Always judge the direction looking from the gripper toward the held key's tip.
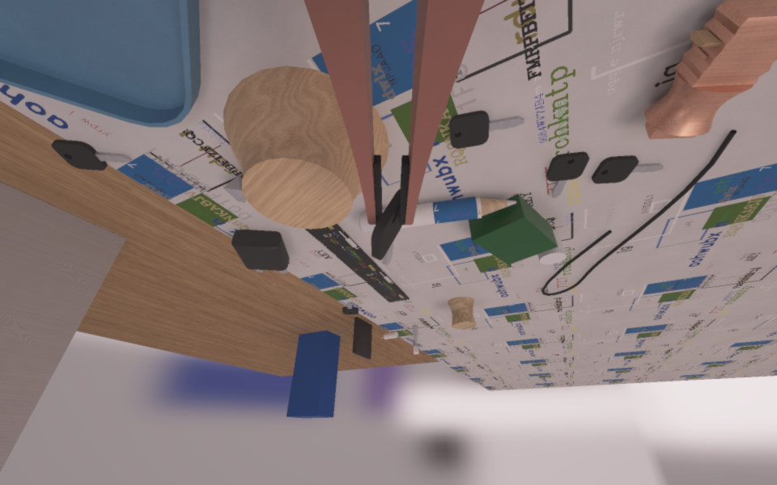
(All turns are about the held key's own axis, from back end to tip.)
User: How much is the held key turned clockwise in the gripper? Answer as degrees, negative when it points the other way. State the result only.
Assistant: 27

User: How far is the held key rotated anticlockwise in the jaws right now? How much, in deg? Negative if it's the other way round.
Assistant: -27
